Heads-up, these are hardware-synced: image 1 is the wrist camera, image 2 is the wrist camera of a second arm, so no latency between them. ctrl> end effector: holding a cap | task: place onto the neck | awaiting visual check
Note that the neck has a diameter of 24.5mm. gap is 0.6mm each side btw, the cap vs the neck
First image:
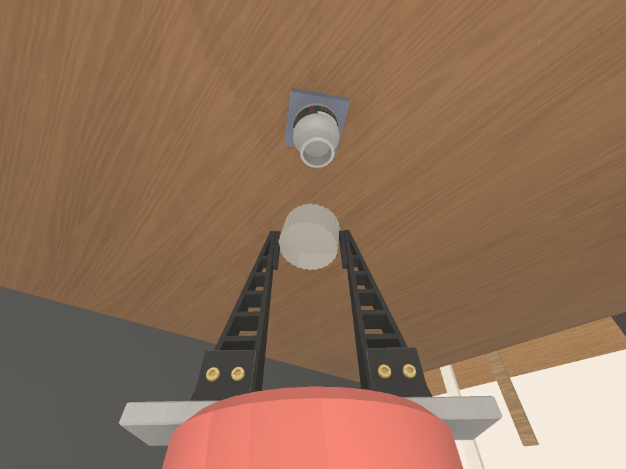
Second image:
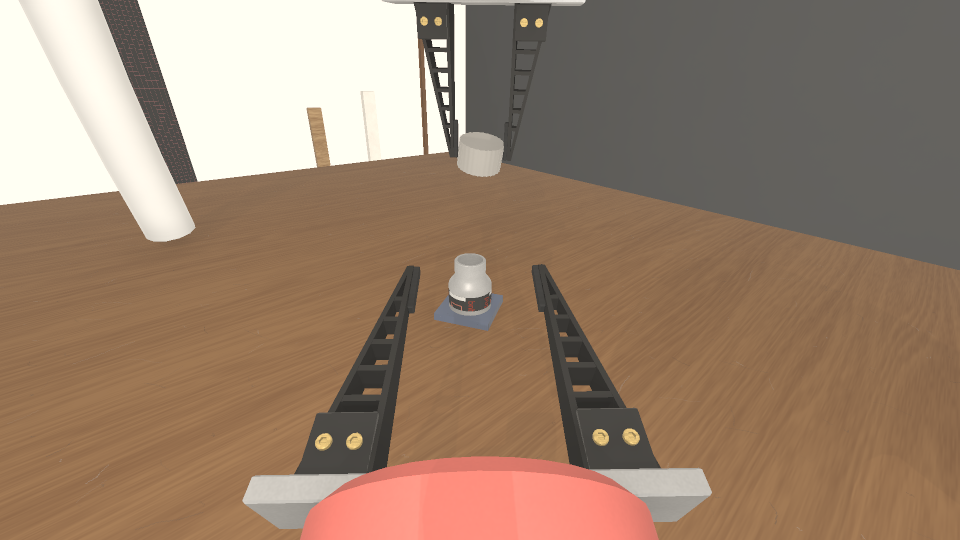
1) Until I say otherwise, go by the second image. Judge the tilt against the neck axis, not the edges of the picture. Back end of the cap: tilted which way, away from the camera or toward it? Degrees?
Toward the camera, 14°
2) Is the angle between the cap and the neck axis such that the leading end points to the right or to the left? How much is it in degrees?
7° left
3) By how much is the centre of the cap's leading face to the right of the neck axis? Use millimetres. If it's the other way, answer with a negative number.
5.3
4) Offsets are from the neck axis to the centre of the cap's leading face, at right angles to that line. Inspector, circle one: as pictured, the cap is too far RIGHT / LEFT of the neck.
Right
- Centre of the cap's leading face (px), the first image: [312, 227]
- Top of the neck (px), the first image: [317, 153]
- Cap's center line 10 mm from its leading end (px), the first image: [309, 238]
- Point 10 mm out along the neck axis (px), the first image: [317, 162]
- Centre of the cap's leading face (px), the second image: [478, 166]
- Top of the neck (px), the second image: [470, 259]
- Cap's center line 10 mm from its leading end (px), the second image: [480, 152]
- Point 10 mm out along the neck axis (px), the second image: [470, 247]
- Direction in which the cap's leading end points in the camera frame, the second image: [-0.14, 0.74, 0.65]
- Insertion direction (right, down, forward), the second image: [-0.02, 0.89, 0.46]
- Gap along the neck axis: 71.8 mm
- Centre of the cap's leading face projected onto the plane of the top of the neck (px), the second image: [477, 260]
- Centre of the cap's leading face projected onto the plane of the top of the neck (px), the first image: [309, 153]
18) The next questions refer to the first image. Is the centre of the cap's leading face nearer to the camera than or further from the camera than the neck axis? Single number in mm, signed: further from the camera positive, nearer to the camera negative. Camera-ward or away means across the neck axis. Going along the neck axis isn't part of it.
-0.8
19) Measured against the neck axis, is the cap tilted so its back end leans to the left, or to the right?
Left
